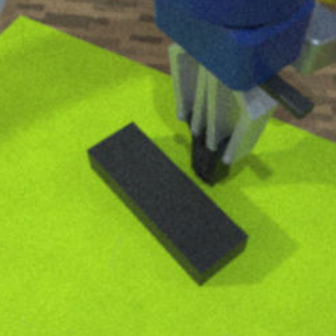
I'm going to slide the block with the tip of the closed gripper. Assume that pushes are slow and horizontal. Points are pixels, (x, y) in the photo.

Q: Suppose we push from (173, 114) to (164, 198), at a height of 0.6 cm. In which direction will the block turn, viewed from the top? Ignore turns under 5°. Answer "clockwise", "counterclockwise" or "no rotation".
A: counterclockwise
